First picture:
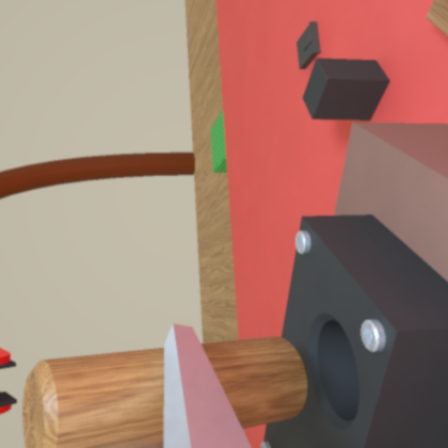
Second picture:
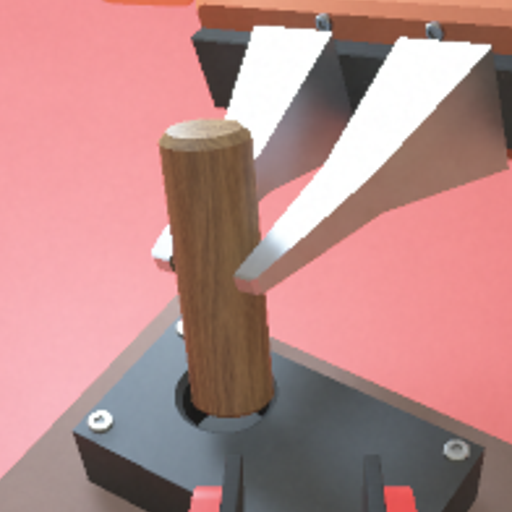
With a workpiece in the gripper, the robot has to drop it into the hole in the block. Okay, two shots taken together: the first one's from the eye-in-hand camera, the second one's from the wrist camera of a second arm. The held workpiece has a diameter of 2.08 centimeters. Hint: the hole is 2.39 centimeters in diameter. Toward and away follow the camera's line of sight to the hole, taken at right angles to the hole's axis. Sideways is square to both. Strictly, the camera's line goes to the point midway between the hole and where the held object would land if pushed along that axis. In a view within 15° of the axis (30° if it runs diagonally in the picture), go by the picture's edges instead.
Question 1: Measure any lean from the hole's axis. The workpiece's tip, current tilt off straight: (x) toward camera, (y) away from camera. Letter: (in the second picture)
x
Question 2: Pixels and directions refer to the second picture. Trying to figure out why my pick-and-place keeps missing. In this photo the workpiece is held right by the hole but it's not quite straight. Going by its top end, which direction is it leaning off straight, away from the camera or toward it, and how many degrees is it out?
Away from the camera, 22°
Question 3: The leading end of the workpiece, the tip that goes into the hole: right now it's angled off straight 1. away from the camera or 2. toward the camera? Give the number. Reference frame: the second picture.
2
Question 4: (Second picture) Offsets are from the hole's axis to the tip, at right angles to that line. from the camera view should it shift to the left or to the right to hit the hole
to the left
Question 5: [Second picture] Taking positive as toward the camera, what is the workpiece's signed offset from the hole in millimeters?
+11.0 mm
